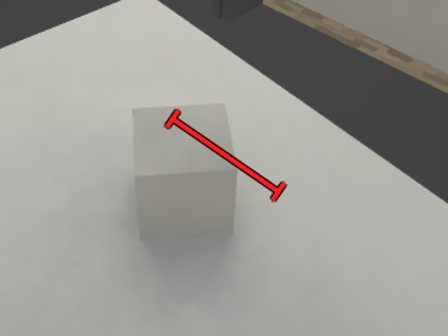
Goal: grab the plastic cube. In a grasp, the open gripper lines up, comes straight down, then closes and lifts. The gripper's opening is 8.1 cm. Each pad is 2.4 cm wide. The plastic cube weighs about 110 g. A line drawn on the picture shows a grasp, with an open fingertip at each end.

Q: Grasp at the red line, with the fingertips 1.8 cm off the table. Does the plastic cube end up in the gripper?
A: No
